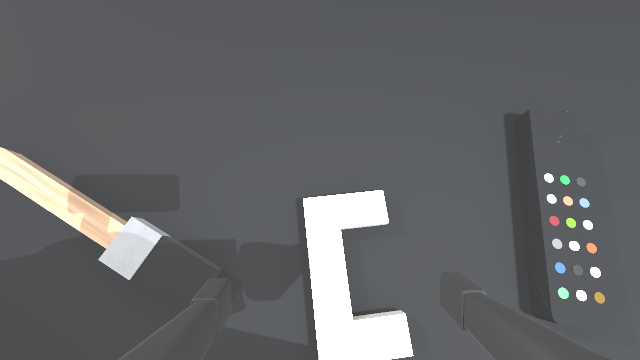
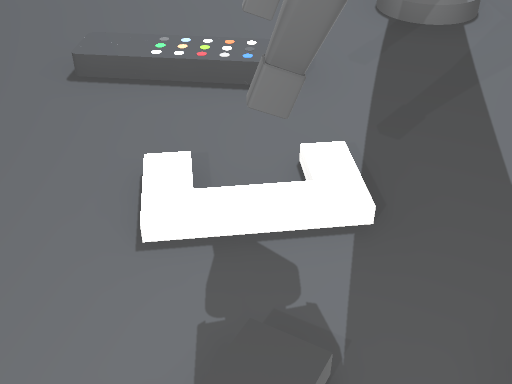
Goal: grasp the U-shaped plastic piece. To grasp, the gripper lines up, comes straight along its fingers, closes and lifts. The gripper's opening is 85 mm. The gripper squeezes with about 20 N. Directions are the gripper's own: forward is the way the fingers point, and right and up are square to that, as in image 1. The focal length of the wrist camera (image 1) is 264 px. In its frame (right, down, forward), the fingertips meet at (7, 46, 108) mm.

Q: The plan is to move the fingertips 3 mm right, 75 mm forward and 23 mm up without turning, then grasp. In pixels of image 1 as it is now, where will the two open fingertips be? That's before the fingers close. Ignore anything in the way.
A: (268, 206) and (392, 204)

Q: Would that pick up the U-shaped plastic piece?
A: No

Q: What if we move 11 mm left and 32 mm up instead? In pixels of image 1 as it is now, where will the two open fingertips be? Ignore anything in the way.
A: (199, 218) and (413, 213)

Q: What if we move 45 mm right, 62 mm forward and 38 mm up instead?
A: (331, 184) and (463, 182)

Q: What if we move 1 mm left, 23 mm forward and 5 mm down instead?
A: (244, 280) and (415, 275)

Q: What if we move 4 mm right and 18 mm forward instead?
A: (251, 275) and (428, 270)
